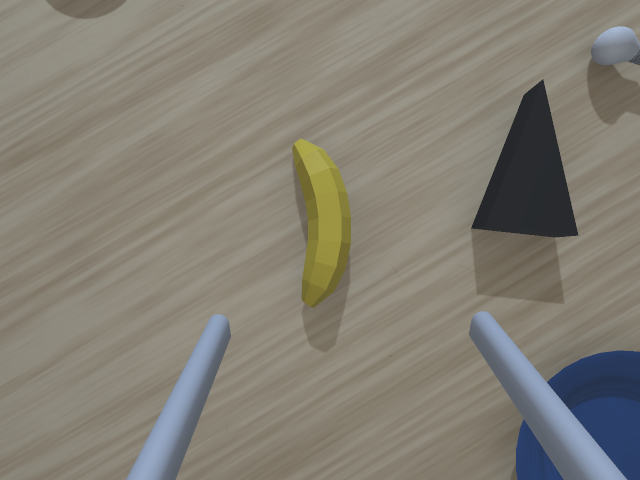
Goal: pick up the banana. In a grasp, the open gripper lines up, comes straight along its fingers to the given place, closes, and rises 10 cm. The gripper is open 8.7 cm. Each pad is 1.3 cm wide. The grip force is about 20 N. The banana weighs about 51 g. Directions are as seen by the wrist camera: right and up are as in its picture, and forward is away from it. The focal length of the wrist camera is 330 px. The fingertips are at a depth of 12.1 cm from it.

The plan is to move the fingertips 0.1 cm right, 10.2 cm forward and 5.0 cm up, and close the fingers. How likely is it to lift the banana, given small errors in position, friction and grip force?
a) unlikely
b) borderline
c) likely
b

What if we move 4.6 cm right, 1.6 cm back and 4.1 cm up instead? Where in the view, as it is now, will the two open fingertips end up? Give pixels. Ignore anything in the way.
[363, 209] and [636, 205]
